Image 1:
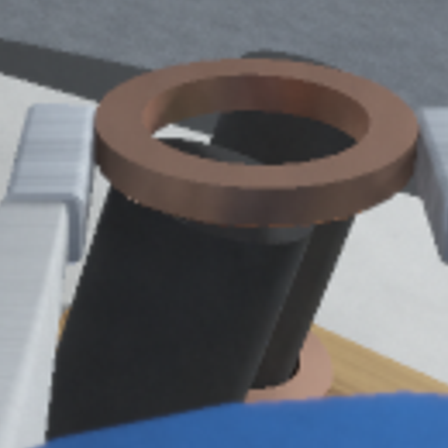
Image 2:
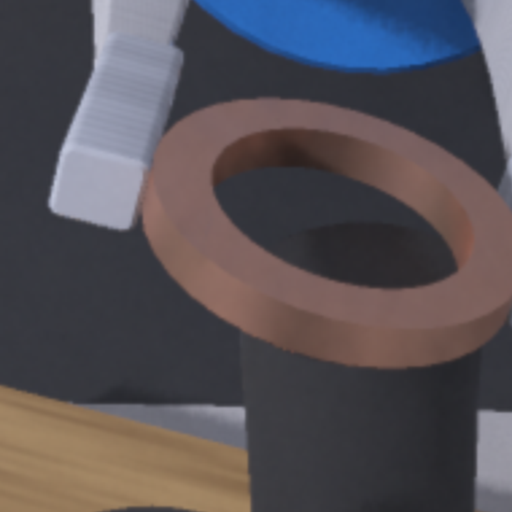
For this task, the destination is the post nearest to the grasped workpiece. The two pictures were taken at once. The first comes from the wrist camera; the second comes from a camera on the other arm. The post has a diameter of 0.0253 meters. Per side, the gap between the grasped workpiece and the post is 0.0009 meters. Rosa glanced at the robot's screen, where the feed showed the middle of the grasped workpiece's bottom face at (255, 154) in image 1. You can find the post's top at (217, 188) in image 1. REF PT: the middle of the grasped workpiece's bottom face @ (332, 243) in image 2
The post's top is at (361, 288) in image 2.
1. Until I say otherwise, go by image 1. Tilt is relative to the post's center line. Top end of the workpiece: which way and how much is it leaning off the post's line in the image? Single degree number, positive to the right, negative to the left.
-16.4°
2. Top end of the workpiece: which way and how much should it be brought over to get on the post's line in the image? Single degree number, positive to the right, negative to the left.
16.4°
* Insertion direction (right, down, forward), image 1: [-0.29, 0.88, 0.38]
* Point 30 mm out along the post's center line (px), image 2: (358, 26)
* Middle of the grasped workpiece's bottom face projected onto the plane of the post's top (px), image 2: (333, 288)
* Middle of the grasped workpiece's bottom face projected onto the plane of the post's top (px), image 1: (240, 194)
